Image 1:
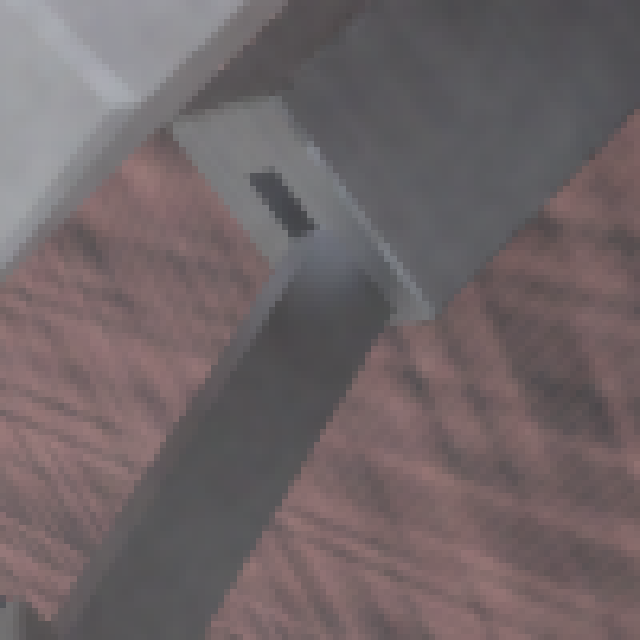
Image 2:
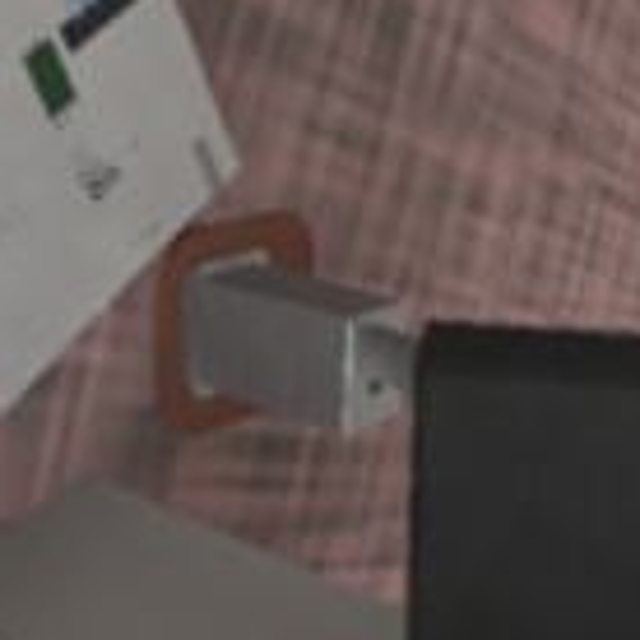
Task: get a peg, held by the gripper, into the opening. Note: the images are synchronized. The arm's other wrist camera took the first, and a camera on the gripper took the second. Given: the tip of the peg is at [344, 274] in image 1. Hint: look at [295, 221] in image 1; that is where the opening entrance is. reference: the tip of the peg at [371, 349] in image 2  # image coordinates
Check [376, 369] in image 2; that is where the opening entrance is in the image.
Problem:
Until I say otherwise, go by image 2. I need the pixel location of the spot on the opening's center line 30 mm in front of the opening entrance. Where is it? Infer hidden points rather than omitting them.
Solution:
[541, 418]

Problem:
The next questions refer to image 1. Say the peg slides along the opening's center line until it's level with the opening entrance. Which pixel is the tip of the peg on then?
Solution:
[353, 265]

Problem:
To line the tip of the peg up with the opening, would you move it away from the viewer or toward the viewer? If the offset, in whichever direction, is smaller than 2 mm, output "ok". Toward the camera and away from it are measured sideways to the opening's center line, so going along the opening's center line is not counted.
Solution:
ok

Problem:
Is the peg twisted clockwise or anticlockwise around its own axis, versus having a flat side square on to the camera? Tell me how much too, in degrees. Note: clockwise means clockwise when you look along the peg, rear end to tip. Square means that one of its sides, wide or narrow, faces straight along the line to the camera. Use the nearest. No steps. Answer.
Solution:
clockwise, 27.1°

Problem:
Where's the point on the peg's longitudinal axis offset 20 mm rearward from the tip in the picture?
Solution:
[219, 478]

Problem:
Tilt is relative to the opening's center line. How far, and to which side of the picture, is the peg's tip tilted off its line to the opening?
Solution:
9.4° to the left

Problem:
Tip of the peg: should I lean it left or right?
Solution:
Right.

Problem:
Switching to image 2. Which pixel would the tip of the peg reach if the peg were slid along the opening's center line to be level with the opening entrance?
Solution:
[367, 347]

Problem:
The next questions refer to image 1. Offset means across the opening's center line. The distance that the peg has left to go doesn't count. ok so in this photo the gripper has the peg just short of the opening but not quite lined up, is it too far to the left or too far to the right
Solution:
too far to the right

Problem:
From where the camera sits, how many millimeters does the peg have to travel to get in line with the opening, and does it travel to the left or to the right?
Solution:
5 mm, to the left

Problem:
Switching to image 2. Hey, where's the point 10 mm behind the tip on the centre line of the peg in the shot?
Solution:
[408, 365]

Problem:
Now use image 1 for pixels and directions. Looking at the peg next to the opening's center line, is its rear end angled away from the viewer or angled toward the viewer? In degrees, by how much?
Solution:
toward, 17.9°

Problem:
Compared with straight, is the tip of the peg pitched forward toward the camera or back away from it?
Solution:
The tip is pitched back away from the camera.

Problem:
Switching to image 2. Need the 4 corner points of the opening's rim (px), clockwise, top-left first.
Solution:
[370, 345], [385, 339], [382, 392], [367, 398]

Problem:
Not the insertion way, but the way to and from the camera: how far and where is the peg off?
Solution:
4 mm too close to the camera

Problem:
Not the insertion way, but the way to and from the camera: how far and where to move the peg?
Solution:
4 mm farther from the camera

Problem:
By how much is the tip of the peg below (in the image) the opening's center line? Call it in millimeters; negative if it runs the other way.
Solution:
-3

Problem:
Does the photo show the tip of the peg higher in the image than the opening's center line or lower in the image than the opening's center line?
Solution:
higher
